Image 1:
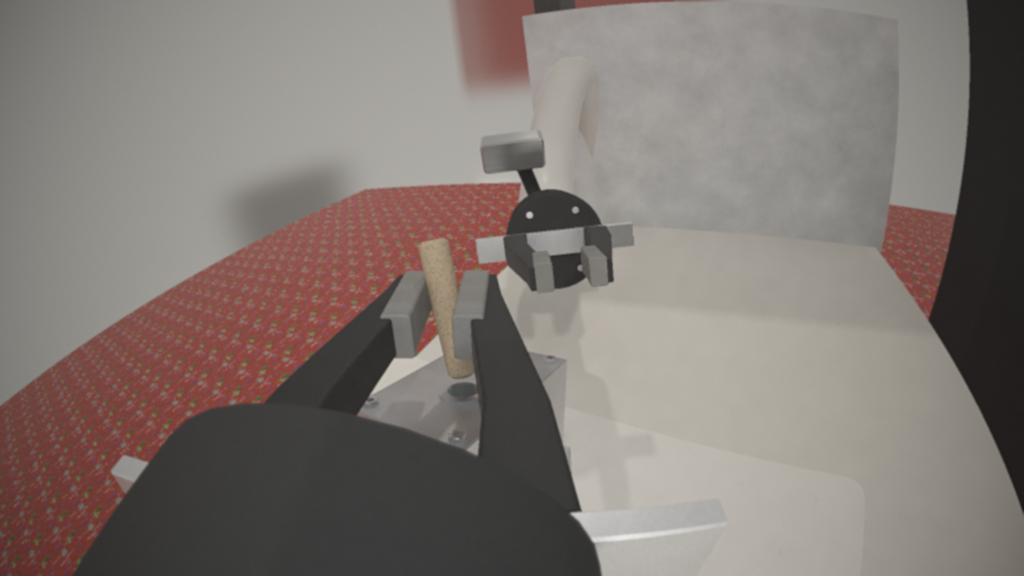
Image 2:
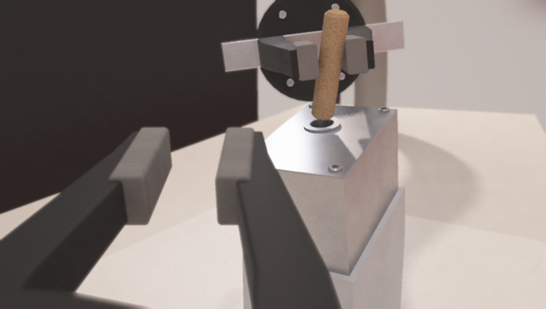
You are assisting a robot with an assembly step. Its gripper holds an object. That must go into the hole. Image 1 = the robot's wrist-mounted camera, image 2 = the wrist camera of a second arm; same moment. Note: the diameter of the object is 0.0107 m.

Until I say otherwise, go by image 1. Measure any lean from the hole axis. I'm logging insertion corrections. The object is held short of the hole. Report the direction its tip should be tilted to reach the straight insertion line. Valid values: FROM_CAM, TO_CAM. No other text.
FROM_CAM

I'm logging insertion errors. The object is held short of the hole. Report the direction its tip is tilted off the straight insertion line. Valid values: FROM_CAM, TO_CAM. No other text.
TO_CAM

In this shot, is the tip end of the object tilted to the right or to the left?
It's tilted to the right.

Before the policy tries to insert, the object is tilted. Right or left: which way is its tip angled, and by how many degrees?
Right, 10 degrees

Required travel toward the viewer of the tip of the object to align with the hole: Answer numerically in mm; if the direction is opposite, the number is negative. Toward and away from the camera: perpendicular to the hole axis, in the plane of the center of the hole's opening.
3
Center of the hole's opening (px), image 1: (463, 389)
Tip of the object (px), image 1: (463, 374)
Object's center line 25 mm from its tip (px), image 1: (447, 309)
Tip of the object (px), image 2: (322, 116)
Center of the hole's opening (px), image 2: (321, 123)
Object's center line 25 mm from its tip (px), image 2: (329, 67)
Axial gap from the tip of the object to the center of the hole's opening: 5 mm
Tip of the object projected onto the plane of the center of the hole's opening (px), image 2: (322, 125)
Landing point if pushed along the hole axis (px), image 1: (463, 385)

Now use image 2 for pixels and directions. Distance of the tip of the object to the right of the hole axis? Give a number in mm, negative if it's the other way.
0
